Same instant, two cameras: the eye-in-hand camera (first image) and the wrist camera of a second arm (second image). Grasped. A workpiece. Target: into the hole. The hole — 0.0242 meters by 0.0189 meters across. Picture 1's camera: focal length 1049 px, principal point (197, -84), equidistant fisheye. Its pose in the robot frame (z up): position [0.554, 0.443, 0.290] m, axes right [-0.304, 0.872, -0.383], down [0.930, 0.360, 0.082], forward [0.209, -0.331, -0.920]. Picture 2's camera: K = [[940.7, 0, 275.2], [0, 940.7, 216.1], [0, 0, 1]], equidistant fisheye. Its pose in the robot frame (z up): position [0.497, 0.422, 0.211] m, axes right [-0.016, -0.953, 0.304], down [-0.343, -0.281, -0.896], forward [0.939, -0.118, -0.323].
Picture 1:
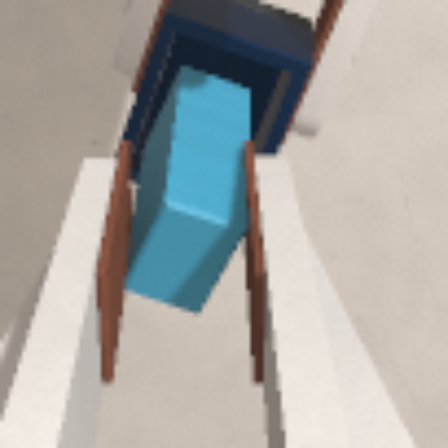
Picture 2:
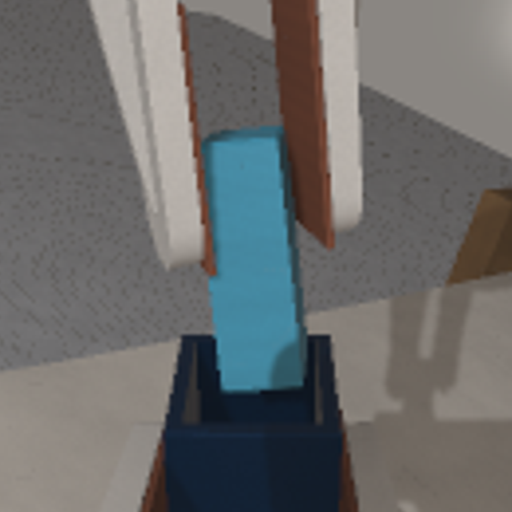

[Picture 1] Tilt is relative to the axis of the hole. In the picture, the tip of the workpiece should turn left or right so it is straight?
right

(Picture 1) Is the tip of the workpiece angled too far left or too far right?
Too far left

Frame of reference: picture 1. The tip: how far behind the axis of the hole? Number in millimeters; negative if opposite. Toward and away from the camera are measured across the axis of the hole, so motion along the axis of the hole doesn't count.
-1.0

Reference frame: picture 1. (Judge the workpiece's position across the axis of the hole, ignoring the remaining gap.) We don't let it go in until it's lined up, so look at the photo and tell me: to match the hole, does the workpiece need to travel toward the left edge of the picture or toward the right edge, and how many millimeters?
Toward the right edge, 1.9 mm

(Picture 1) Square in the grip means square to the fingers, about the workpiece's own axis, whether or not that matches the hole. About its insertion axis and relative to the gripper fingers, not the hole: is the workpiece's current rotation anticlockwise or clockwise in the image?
clockwise

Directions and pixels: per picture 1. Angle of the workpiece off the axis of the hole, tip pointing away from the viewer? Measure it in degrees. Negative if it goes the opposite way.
-10

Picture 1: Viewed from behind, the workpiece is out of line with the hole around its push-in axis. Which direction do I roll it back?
Counterclockwise

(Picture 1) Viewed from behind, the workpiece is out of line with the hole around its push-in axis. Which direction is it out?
Clockwise
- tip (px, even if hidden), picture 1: (196, 117)
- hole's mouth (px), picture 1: (208, 122)
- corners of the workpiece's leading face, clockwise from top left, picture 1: (184, 67), (245, 89), (207, 165), (149, 144)
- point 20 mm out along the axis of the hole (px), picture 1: (195, 176)
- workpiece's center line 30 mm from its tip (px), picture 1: (184, 241)
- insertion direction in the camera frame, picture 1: [0.10, -0.19, 0.98]
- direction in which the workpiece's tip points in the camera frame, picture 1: [0.05, -0.37, 0.93]
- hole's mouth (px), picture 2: (254, 379)
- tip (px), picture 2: (267, 371)
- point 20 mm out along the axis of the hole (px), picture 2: (252, 252)
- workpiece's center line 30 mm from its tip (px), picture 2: (244, 164)
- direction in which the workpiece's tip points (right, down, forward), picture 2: [0.10, 0.98, 0.19]
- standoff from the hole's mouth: 1.8 mm
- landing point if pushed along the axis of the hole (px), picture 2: (268, 382)
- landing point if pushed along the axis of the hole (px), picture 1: (197, 113)

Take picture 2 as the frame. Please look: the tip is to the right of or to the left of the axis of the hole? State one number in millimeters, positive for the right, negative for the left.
2.0
